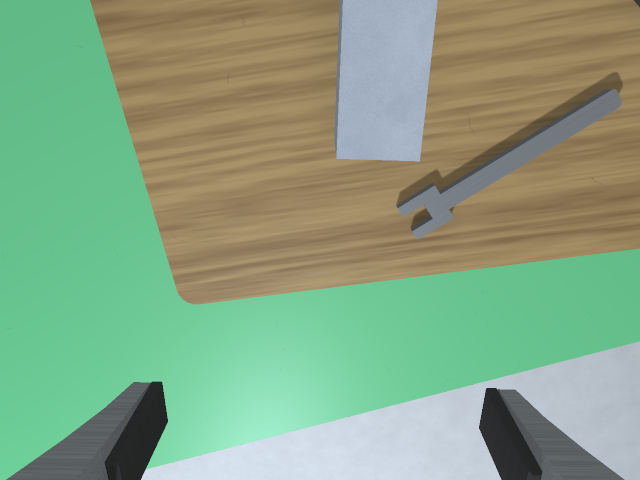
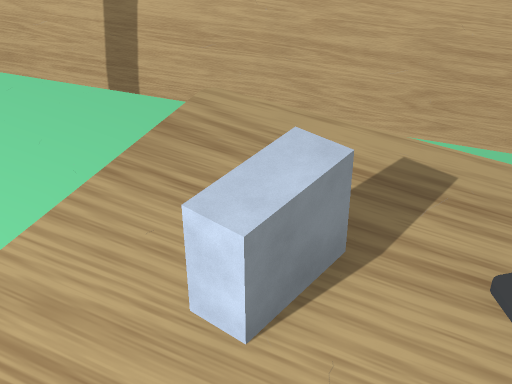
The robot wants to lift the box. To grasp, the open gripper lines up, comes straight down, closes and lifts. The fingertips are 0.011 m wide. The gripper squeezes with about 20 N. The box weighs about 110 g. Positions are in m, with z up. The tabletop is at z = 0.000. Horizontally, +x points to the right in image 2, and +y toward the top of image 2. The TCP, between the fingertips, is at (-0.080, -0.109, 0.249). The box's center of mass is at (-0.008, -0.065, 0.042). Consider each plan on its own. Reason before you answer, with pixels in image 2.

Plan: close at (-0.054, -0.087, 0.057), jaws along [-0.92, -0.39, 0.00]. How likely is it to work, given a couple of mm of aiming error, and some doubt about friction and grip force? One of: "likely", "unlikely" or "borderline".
Open fingertips: (143, 249) and (248, 221)
Their height above the table: 0.057 m
Way in: a finger hits the box at (253, 189).
Answer: unlikely

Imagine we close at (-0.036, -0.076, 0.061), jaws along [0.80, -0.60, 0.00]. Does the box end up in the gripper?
Open fingertips: (184, 199) and (270, 240)
Their height above the table: 0.061 m
Way in: a finger hits the box at (268, 213).
Answer: No.

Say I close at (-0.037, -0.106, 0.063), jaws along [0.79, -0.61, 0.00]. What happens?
Open fingertips: (180, 226) and (269, 272)
Their height above the table: 0.063 m
Way in: clear.
The fingers overlap it by 0.022 m from their tips.
Width at the pads: 0.045 m
Once gripped, the pads press on it head-on.
Weight: about 110 g
Center of mass: (271, 230), 0.053 m horizontally from the middle of where it's gripped
The pads can hold that.
Answer: It's held firmly, and lifts cleanly.

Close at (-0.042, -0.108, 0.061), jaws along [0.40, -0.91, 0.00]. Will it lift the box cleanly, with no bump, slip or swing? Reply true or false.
Open fingertips: (194, 219) and (236, 289)
Their height above the table: 0.061 m
Way in: clear.
The fingers overlap it by 0.024 m from their tips.
They meet a corner or a slope.
That's too steep for friction to hold.
Answer: false
